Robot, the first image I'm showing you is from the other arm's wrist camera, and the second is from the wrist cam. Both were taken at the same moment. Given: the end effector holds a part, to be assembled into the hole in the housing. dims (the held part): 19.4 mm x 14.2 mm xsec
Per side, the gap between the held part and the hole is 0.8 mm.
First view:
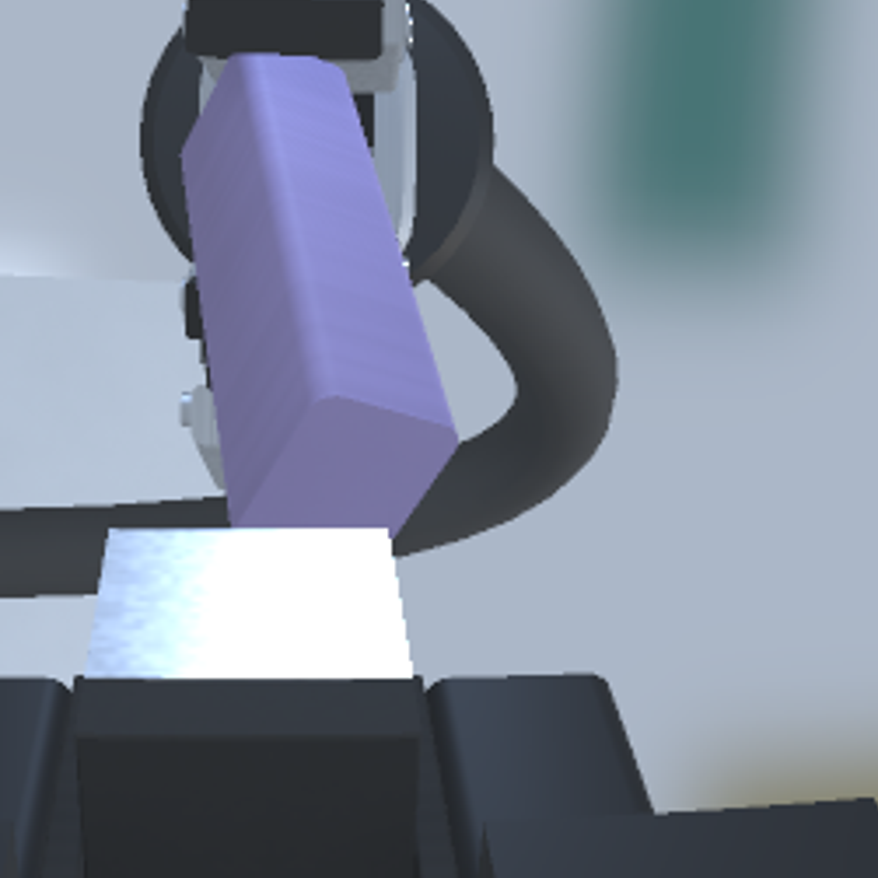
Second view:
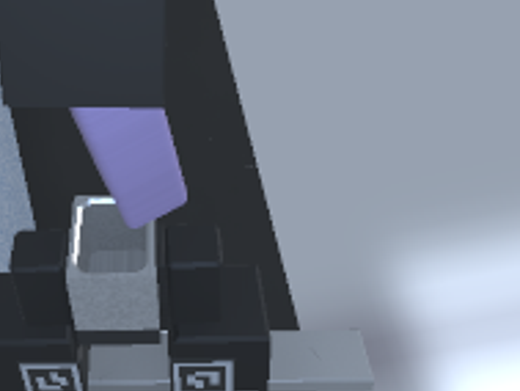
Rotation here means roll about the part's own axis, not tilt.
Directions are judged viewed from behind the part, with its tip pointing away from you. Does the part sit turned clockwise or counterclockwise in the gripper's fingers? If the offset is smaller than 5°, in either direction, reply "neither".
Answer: counterclockwise

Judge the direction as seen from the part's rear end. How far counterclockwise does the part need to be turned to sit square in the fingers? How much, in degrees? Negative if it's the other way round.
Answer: -21

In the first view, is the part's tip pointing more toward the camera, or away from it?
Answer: toward

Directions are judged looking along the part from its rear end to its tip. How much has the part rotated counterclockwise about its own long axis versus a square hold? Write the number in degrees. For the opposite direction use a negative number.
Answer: 21

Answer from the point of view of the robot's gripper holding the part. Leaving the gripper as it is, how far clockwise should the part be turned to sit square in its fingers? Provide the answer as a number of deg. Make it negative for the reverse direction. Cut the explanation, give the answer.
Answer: 21
